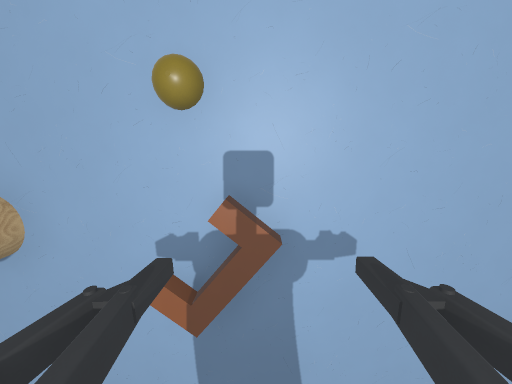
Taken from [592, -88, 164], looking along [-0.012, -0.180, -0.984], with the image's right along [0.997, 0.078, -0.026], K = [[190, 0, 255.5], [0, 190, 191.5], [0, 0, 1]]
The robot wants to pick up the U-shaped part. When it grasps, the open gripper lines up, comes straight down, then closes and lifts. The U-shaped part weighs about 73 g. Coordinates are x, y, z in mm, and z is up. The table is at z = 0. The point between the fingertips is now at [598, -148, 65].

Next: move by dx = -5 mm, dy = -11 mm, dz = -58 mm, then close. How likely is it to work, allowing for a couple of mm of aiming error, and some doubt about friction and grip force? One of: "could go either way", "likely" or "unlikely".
likely

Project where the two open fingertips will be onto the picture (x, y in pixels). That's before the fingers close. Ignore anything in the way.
[197, 239] and [314, 238]
